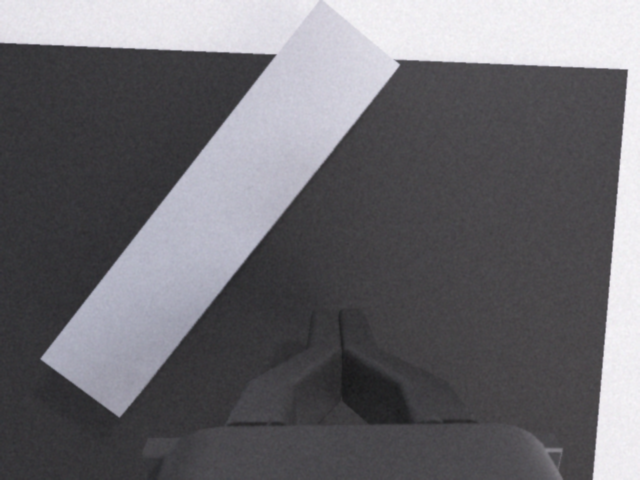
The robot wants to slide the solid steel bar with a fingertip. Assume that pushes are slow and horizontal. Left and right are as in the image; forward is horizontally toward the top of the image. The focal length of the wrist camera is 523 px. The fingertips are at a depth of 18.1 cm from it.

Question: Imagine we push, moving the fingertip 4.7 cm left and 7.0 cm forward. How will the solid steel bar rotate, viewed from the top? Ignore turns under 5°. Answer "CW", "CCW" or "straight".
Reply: CCW

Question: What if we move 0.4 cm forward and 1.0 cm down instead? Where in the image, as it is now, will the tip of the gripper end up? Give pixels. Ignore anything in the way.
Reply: [336, 318]

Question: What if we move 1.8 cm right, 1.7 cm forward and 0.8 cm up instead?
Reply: [392, 291]

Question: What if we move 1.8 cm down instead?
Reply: [335, 323]
